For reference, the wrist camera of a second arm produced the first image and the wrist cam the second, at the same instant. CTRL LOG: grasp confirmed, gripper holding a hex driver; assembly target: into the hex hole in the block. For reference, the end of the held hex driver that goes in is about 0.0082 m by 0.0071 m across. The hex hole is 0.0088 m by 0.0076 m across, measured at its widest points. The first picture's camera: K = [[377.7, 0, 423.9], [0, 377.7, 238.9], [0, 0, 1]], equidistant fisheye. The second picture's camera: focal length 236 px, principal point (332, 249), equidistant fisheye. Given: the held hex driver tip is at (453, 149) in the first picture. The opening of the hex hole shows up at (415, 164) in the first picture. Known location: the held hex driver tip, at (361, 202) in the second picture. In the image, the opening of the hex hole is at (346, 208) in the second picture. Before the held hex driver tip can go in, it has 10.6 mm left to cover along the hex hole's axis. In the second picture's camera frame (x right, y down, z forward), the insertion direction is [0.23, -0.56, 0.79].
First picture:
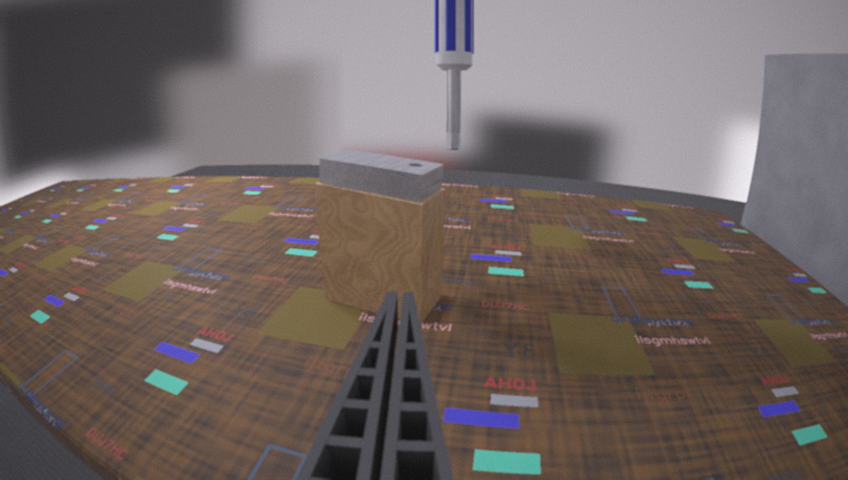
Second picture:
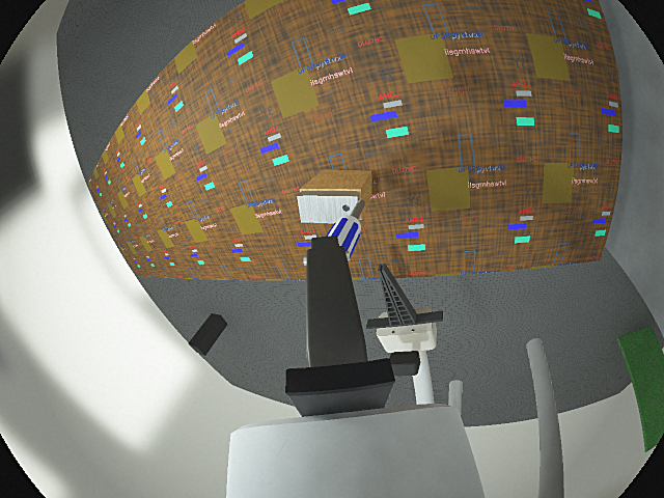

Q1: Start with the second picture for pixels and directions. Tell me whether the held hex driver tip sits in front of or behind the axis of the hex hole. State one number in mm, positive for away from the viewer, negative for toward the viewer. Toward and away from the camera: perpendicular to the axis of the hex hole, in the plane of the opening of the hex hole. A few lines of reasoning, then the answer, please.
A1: The second picture: tip at (361, 202), hex hole at (346, 208)
The first picture: tip at (453, 149), hex hole at (415, 164)
Let g be the gap along the axis, d the offset away from the second picture's camera, and s the offset to the right in the second picture
s ≈ 13.1 mm
In the second picture it looks -11.3 mm out along the axis: 0.46 g + 0.89 d - 0.05 s = -11.3
In the first picture it looks 11.1 mm out along the axis: 0.98 g - 0.16 d - 0.15 s = 11.1
Solving: g = 10.5 mm, d = -17.4 mm
Answer: -17.4
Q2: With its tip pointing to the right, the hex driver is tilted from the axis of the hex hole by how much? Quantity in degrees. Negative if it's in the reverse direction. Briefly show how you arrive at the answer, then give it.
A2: Tip at (361, 202)
50 mm back along its center line: (348, 226)
If it were straight, that would be at (354, 226)
The difference has a component of 5.1 px to the left
At about 1.22 px/mm, that's 5.1 / 1.22 = 4.2 mm
Its back end leans asin(4.2 / 50) = 5° that way, so its tip points to the right
Answer: +5
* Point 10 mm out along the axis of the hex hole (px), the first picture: (416, 148)
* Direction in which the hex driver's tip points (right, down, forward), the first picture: [0.00, 0.93, 0.37]
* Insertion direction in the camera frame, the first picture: [-0.08, 0.91, 0.40]
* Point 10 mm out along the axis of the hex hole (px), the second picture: (344, 212)
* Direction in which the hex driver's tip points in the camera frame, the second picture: [0.32, -0.55, 0.77]
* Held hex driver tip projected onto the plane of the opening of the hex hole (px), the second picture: (362, 198)
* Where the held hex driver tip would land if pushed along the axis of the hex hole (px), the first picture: (451, 166)
